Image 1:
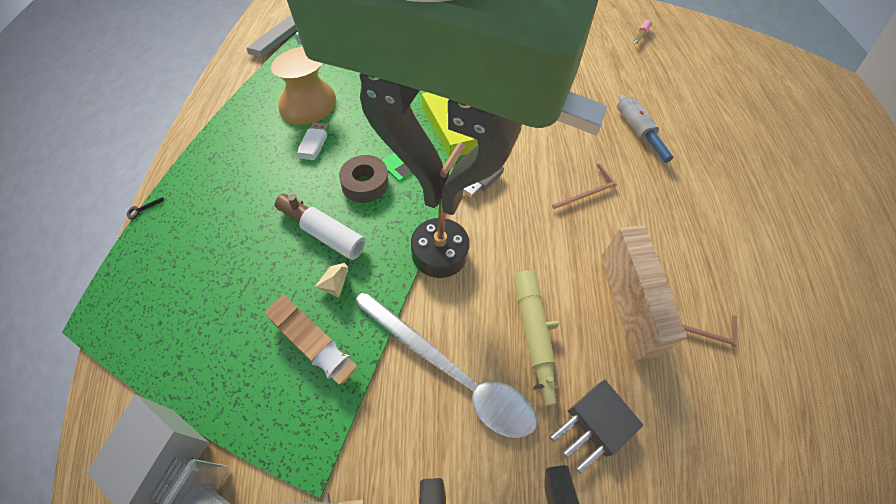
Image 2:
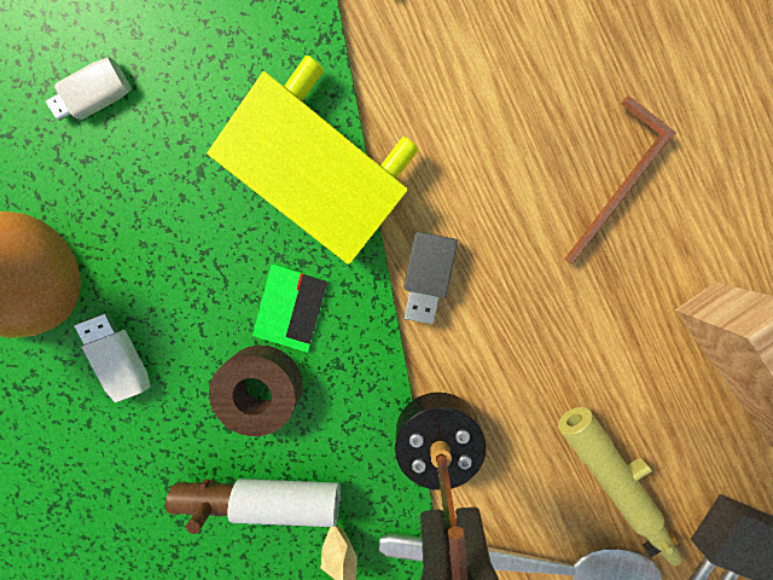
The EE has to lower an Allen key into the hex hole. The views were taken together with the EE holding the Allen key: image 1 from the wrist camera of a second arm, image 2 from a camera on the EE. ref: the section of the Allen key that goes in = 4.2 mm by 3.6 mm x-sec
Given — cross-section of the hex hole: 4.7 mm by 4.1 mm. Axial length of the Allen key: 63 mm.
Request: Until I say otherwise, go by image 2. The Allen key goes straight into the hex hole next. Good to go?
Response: Yes. It's lined up and straight, so push it straight in.
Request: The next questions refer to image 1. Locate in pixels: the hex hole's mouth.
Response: (440, 236)
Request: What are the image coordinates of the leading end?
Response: (440, 236)
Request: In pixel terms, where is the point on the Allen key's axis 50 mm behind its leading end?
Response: (444, 184)
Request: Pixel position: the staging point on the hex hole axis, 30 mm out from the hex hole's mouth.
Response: (442, 207)
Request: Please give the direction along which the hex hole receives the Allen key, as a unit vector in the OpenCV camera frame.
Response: [-0.05, 0.50, 0.86]
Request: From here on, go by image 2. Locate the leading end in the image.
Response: (441, 459)
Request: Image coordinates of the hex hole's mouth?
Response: (441, 459)
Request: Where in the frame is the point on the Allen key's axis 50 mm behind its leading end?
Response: (457, 570)
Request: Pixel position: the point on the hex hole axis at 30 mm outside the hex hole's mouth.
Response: (449, 515)
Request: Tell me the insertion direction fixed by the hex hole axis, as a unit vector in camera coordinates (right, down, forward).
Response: [0.01, -0.17, 0.98]
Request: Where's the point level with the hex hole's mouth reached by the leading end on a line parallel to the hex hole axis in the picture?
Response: (441, 459)
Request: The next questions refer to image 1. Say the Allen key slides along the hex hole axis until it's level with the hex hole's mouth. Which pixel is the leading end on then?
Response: (440, 236)
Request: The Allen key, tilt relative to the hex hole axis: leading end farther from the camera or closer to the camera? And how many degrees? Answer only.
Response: 0 degrees
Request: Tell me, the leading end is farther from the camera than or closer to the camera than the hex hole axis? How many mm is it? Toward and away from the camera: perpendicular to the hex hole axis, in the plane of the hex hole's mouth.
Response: 0.0 mm
